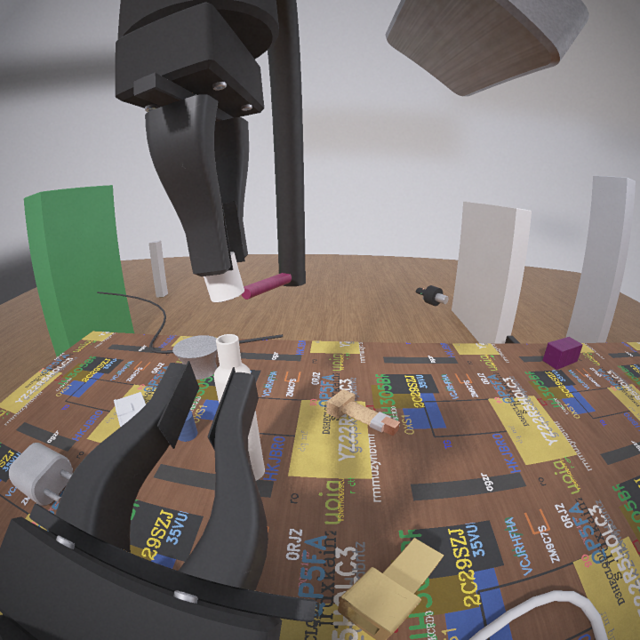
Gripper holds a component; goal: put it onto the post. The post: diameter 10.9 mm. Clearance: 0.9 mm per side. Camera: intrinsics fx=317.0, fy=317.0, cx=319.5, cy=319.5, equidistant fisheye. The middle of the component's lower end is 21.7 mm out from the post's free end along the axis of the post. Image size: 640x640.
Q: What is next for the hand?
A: Swing the component's rear end 11° right, pivoting on its bottom. Move the component 3 mm left and 1 mm away from the camera. Then guide it straight on.
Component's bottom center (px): [227, 295]
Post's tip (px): [227, 338]
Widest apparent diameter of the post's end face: 23 px
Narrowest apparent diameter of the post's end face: 10 px
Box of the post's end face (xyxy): [215, 334, 238, 344]
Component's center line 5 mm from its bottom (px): [224, 285]
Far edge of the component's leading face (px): [227, 290]
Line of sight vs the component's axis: 74°
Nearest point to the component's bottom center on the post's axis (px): [221, 295]
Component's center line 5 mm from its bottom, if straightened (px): [226, 284]
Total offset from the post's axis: 3 mm
